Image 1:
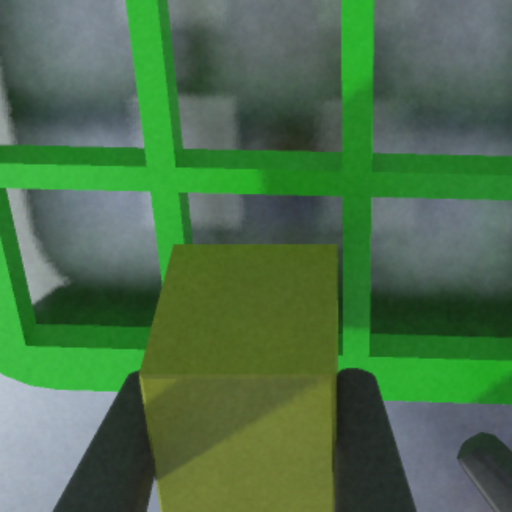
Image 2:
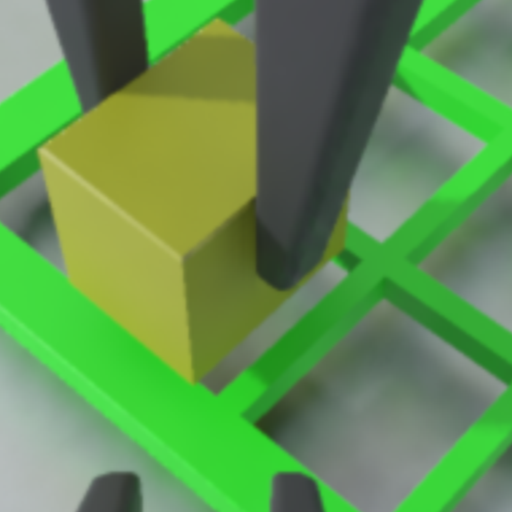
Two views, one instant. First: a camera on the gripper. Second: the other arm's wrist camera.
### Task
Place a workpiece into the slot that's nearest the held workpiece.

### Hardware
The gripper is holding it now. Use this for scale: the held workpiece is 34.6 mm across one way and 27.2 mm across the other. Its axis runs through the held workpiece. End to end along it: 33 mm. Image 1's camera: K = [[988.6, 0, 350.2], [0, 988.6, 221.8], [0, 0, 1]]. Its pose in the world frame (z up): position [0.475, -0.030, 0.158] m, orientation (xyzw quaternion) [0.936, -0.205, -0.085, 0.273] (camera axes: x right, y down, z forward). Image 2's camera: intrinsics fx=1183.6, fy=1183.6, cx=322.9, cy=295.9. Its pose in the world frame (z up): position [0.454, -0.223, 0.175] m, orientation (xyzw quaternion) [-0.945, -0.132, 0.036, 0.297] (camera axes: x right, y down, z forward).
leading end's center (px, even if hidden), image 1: (260, 323)
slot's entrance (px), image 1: (265, 278)
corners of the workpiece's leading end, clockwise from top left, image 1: (177, 244), (334, 244), (335, 394), (194, 394)
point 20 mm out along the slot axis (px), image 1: (250, 350)
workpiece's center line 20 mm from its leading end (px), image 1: (251, 402)
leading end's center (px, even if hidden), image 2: (209, 266)
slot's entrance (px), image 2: (230, 279)
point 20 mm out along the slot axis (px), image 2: (223, 202)
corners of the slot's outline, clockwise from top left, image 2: (93, 298), (242, 175), (363, 260), (216, 396)
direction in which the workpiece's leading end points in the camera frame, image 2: [-0.05, 0.55, 0.84]
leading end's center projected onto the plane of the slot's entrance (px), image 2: (212, 294)
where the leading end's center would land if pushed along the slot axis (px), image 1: (266, 296)

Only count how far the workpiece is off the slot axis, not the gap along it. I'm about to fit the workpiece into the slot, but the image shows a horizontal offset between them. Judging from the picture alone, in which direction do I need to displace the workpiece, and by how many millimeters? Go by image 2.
Right, 3 mm.

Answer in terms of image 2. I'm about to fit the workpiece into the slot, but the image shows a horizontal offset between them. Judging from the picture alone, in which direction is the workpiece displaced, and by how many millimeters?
Left, 3 mm.

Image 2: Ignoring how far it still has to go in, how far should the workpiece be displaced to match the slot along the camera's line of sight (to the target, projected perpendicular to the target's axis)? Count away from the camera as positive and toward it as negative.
+3 mm

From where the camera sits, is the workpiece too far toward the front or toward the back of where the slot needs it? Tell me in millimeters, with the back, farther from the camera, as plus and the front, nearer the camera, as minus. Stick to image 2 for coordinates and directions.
-3 mm

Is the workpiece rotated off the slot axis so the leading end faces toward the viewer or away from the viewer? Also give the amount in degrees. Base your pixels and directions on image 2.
2 deg away

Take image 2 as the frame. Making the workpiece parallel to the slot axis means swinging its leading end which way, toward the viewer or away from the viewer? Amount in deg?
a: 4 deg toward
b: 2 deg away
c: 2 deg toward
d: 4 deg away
c

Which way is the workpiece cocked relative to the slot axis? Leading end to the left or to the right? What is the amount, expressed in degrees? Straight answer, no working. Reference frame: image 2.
2 deg left

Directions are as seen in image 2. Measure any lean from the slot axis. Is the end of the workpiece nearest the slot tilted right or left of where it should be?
left

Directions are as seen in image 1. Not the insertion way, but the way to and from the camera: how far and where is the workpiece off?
4 mm too far from the camera
